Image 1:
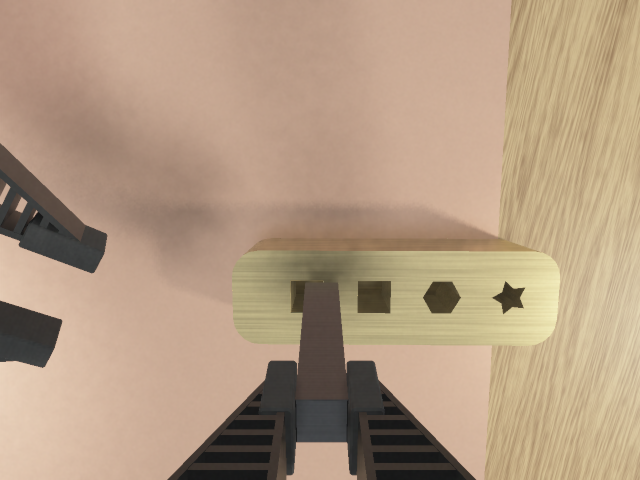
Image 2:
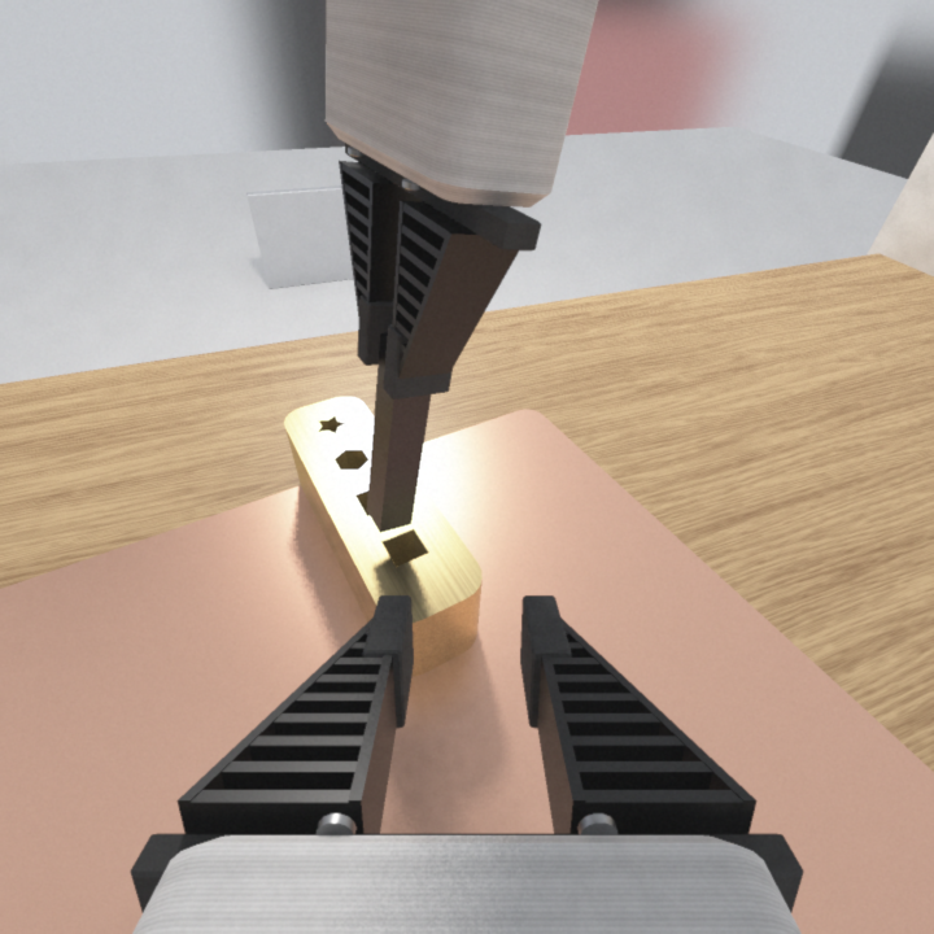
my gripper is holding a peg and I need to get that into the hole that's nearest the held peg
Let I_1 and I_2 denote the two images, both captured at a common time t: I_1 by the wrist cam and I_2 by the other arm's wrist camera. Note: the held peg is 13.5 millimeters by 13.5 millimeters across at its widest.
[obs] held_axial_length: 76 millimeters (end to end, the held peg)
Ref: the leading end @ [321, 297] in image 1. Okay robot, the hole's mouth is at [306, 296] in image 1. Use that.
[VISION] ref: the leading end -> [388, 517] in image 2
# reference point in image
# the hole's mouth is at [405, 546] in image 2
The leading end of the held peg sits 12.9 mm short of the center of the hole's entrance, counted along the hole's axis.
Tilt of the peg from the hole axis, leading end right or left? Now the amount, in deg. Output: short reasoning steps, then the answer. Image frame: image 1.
Leading end at [321, 297]
50 mm back along its center line: [321, 364]
If it were straight, that would be at [319, 339]
The difference has a component of 2.2 px right
At about 3.23 px/mm, that's 2.2 / 3.23 = 0.7 mm
Its back end leans asin(0.7 / 50) = 1° that way, so its leading end points left
Final answer: left, 1°
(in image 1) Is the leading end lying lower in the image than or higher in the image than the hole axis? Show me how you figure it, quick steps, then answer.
Leading end at [321, 297], hole at [306, 296]
Gap along the axis ≈ 12.9 mm
Pushed straight in, it lands at [322, 290]
Its miss has a component of 7.0 px up in the image
Scale that way ≈ 2.19 px/mm
Offset = 7.0 / 2.19 = 3.2 mm
Final answer: higher
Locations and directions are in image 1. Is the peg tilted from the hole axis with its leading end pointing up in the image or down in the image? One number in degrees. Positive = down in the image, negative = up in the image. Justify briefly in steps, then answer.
Leading end at [321, 297]
50 mm back along its center line: [321, 364]
If it were straight, that would be at [319, 339]
The difference has a component of 26.5 px down in the image
At about 3.08 px/mm, that's 26.5 / 3.08 = 8.6 mm
Its back end leans asin(8.6 / 50) = 10° that way, so its leading end points up in the image
Final answer: -10
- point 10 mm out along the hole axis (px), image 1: [305, 302]
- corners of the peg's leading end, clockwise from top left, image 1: [305, 282], [338, 282], [337, 312], [305, 312]
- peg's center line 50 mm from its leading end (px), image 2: [401, 412]
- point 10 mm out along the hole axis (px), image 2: [403, 531]
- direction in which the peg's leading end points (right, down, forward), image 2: [-0.17, 0.78, 0.60]
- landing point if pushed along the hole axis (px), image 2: [391, 538]
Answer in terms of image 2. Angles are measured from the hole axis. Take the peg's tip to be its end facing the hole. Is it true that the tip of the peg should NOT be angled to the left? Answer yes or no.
yes
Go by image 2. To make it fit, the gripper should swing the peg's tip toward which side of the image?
Right
